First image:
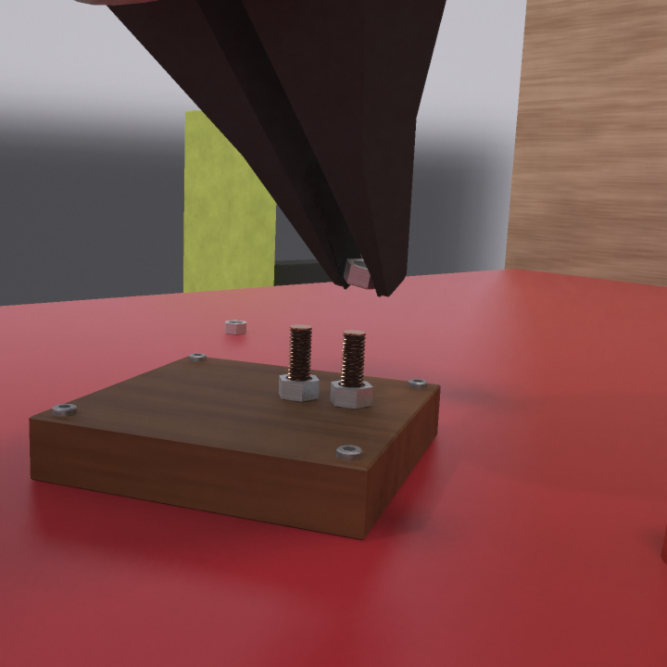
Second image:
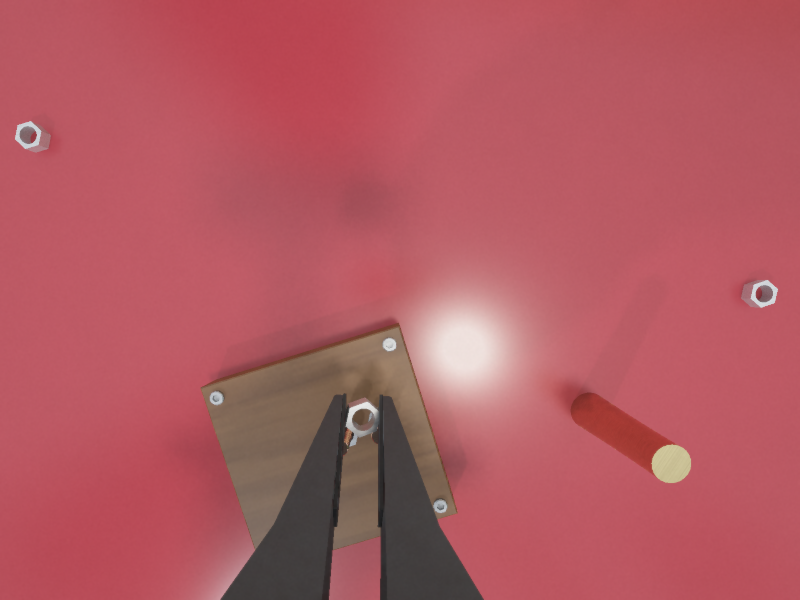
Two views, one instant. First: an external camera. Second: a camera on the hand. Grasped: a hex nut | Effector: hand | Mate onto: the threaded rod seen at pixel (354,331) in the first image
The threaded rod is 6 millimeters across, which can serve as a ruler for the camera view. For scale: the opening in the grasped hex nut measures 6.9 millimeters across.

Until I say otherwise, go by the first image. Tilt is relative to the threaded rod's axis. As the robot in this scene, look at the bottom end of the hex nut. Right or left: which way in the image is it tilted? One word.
left

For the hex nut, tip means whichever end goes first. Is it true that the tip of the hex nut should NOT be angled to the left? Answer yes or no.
yes

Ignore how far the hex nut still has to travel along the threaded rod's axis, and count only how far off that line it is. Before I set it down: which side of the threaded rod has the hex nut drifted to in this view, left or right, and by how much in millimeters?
Right, 1.4 millimeters

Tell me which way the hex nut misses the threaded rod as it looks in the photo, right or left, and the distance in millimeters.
Right, 1.4 millimeters

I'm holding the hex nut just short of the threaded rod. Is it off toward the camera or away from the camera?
It's off away from the camera.

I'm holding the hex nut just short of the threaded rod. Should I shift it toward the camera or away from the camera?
I should shift it toward the camera.

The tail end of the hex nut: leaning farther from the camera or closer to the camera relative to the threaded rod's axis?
Closer

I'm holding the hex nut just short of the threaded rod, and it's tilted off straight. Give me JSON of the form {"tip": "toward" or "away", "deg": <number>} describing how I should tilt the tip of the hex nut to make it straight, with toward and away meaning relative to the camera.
{"tip": "toward", "deg": 8.0}
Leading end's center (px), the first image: [362, 283]
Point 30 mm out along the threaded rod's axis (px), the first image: [360, 210]
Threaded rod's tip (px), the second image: [379, 436]
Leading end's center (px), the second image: [361, 414]
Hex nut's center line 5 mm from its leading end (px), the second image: [363, 419]
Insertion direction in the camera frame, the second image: [0.01, -0.05, 1.00]
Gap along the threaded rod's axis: 10.8 mm
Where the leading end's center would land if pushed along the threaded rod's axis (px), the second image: [363, 404]
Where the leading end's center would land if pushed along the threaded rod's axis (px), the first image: [360, 324]

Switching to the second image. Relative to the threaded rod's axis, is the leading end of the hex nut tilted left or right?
Left
